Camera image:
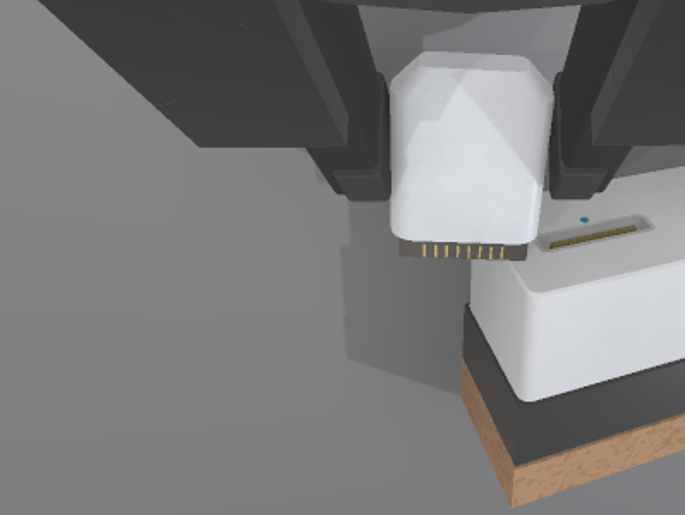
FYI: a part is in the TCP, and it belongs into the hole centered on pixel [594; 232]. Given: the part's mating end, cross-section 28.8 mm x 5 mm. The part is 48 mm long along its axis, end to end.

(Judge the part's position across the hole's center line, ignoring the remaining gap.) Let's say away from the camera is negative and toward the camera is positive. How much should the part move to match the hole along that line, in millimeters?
-13.2 mm
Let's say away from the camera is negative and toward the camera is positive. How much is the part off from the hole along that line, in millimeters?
+13.2 mm
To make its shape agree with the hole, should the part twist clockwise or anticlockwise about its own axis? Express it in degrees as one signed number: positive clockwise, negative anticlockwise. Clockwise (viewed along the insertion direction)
-20
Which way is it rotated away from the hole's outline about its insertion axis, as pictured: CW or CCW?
CW
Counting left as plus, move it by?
-30.4 mm
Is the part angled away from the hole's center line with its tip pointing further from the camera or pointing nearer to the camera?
Further
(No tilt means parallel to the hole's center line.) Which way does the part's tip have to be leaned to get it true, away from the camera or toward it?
Toward
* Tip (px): (462, 252)
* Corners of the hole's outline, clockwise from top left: (535, 237), (640, 216), (652, 227), (544, 250)
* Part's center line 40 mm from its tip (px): (472, 99)
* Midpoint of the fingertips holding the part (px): (470, 152)
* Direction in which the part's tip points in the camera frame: [-0.07, 0.84, 0.54]
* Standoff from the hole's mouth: 0.6 mm
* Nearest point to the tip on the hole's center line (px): (595, 230)
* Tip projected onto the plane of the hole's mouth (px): (462, 254)
